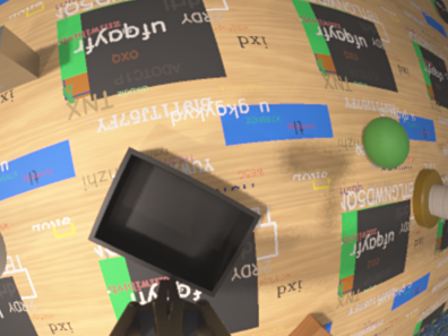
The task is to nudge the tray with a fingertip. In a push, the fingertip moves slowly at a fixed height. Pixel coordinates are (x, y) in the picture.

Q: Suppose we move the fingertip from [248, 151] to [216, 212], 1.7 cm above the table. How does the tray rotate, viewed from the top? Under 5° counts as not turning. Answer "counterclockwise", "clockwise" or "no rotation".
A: clockwise
